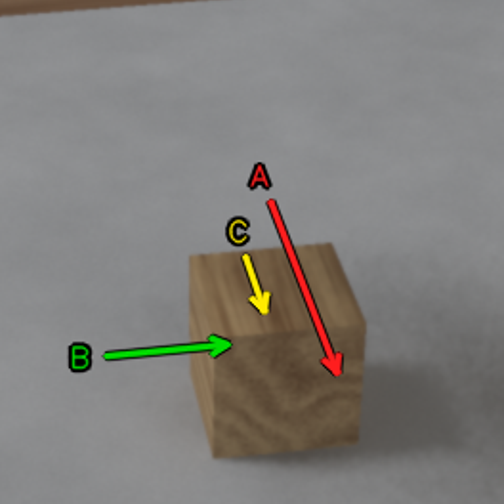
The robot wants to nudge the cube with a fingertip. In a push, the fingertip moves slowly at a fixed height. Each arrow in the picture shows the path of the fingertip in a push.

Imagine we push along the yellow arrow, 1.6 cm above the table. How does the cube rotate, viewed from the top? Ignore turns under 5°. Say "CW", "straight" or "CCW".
straight
